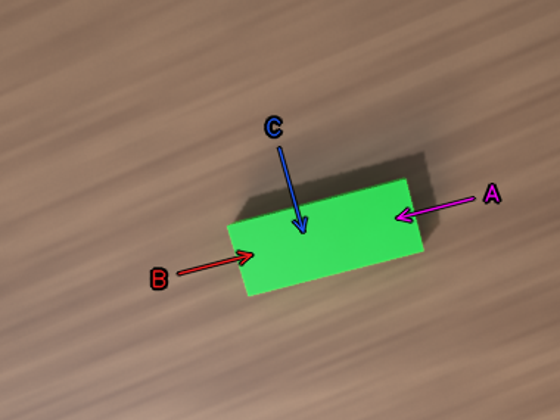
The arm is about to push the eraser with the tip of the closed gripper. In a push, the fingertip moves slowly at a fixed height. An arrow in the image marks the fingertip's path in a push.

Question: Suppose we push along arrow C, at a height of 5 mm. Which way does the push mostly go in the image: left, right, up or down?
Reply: down

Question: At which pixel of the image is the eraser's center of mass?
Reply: (327, 236)

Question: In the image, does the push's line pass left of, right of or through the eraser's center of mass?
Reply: Left of it

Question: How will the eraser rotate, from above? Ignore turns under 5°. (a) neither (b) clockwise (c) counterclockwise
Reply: c
